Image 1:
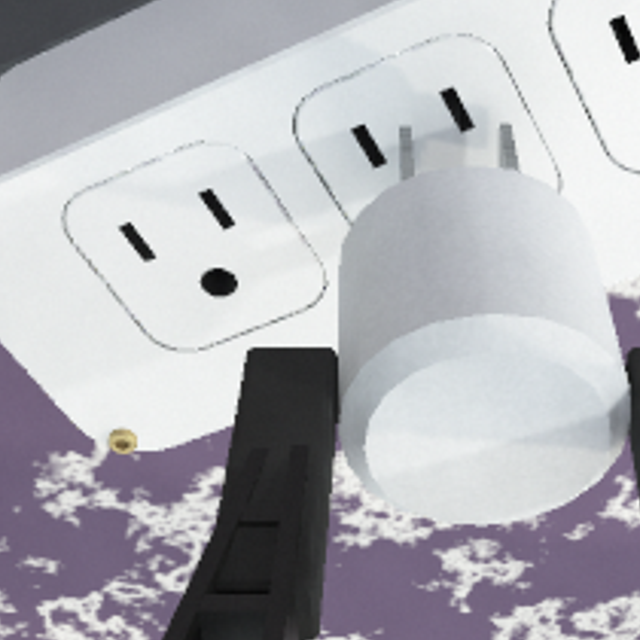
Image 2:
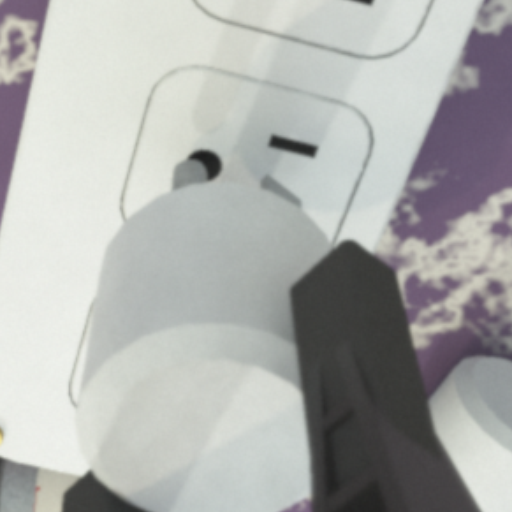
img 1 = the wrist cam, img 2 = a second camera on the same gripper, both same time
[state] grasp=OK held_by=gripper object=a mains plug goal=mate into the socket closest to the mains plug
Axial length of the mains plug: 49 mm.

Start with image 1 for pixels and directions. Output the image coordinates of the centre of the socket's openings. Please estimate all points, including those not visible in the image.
(429, 158)
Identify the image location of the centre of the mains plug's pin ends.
(454, 178)
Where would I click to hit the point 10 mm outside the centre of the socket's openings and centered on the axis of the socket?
(430, 201)
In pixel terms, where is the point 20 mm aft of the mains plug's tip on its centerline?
(466, 270)
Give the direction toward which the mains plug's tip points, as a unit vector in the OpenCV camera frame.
[-0.06, -0.60, 0.80]
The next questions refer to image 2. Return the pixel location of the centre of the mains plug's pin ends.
(222, 196)
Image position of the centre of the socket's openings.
(244, 176)
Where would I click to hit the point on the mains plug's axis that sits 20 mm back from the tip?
(218, 283)
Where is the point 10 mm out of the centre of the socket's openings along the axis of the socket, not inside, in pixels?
(244, 213)
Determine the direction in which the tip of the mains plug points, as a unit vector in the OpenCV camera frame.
[0.05, -0.61, 0.79]
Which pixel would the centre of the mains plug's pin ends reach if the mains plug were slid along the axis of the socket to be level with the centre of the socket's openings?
(222, 185)
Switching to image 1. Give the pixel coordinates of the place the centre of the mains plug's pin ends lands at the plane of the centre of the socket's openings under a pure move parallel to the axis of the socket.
(453, 165)
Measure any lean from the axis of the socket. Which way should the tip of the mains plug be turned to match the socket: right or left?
Right
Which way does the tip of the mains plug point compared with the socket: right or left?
Left
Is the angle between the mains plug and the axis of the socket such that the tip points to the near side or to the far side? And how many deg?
1 deg to the far side
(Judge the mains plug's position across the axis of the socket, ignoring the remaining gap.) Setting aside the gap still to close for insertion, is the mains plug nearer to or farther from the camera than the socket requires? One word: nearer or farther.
farther
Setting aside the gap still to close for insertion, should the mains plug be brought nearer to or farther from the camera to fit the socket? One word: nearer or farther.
nearer
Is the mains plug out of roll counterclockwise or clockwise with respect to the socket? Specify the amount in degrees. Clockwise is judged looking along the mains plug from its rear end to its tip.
25 deg clockwise
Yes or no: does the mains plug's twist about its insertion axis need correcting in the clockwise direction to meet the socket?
No
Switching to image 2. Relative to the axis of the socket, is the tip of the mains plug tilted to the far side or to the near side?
near side
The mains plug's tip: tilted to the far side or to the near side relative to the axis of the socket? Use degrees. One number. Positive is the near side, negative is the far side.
2
